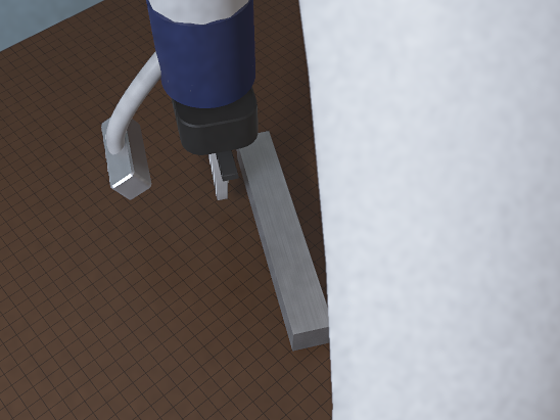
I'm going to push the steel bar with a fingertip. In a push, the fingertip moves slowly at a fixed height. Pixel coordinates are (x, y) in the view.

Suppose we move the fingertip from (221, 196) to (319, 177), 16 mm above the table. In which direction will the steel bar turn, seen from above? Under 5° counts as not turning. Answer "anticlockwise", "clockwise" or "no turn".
clockwise
